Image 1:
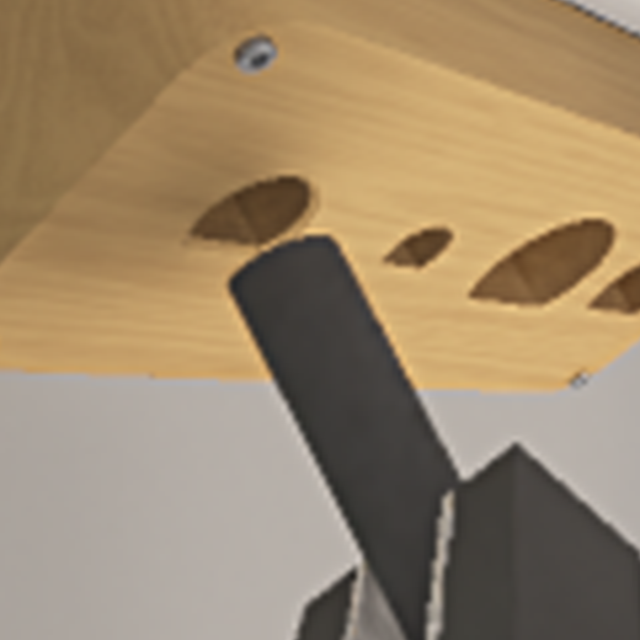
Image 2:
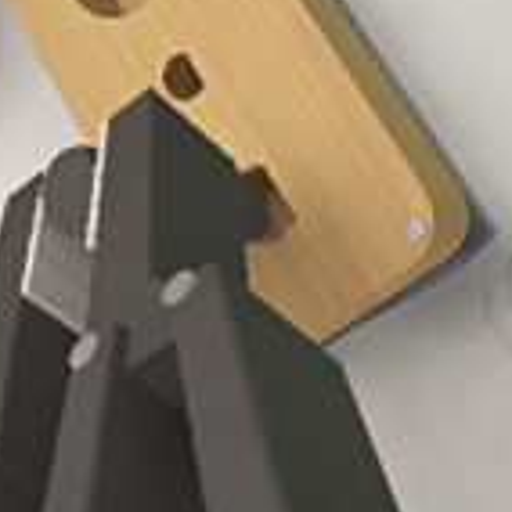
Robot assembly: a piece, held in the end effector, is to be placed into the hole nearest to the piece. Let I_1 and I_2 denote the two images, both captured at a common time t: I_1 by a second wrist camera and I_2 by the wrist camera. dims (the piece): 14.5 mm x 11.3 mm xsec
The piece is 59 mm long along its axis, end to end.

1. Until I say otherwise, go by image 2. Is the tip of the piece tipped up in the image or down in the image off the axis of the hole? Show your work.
Tip at (243, 208)
50 mm back along its center line: (110, 194)
If it were straight, that would be at (102, 215)
The difference has a component of 20.2 px up in the image
At about 6.22 px/mm, that's 20.2 / 6.22 = 3.2 mm
Its tail end leans asin(3.2 / 50) = 4° that way, so its tip points down in the image
Final answer: Down
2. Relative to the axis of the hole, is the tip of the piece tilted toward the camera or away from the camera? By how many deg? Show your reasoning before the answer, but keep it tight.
If it were straight, the piece would be seen about 27° from end-on
It's seen about 25° from end-on
Its tail end leans 27 - 25 = 2° toward the camera, so its tip points away from the camera
Final answer: Away, 2°
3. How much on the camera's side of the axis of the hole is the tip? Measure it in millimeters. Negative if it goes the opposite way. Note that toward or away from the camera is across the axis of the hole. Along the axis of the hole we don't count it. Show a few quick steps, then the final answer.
Image 2: tip at (243, 208), hole at (260, 203)
Image 1: tip at (282, 269), hole at (254, 223)
Let g be the gap along the axis, d the offset away from image 2's camera, and s the offset downward in image 2
s ≈ 1.0 mm
In image 2 it looks 3.4 mm out along the axis: 0.44 g + 0.9 d = 3.4
In image 1 it looks 6.0 mm out along the axis: 0.89 g - 0.01 d - 0.46 s = 6.0
Solving: g = 7.3 mm, d = 0.2 mm
Final answer: -0.2
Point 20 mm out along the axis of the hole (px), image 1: (332, 364)
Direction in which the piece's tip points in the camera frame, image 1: [-0.47, -0.87, 0.14]
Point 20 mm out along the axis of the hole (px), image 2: (214, 205)
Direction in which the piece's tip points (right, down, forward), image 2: [0.44, 0.10, 0.90]
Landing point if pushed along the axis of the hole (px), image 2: (259, 208)
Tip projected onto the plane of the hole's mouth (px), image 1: (254, 219)
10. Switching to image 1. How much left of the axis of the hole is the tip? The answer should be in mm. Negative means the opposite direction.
-0.3
